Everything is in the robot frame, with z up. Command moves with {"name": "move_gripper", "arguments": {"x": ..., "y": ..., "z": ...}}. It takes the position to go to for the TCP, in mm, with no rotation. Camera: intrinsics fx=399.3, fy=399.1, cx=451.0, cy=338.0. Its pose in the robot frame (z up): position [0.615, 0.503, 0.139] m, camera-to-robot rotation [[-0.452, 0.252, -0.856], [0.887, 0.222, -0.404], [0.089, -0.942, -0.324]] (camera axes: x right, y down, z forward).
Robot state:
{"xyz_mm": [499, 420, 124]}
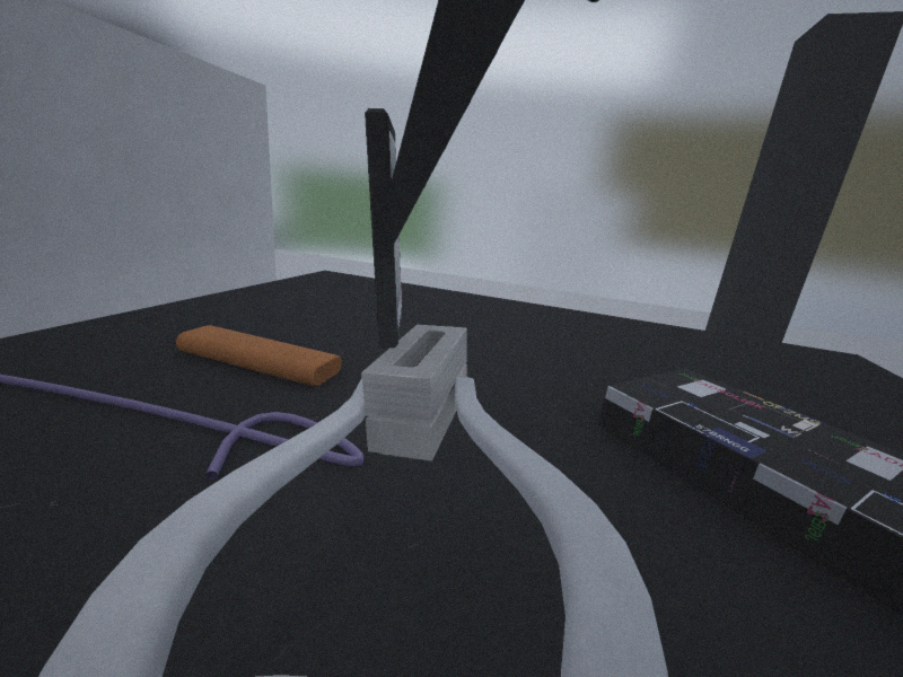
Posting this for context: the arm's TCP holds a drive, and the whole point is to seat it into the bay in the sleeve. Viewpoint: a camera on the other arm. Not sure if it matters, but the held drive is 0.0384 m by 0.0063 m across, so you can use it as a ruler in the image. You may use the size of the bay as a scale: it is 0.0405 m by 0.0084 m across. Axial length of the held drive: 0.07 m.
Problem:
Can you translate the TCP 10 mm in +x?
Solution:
{"name": "move_gripper", "arguments": {"x": 509, "y": 420, "z": 124}}
